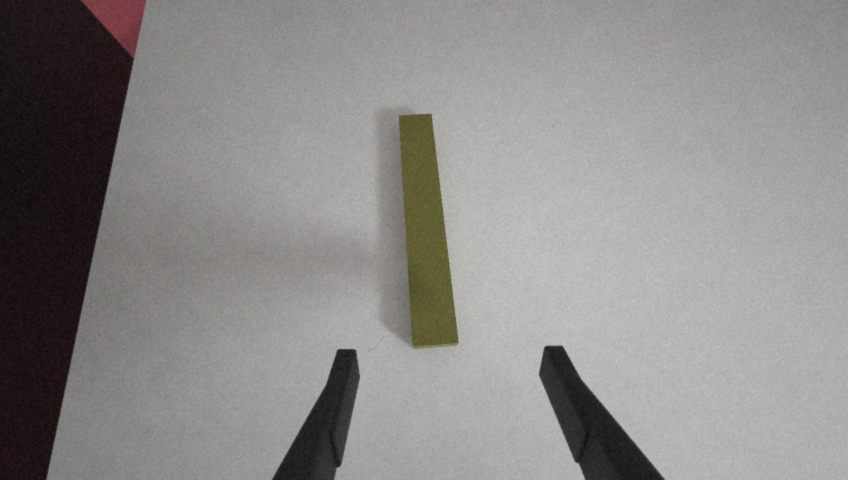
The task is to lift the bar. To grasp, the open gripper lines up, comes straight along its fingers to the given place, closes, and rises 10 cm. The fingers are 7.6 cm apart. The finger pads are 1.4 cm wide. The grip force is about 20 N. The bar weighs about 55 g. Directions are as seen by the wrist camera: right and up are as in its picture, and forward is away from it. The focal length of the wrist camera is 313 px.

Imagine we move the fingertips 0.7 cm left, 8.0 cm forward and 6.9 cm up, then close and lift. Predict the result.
It's held firmly, and lifts cleanly.
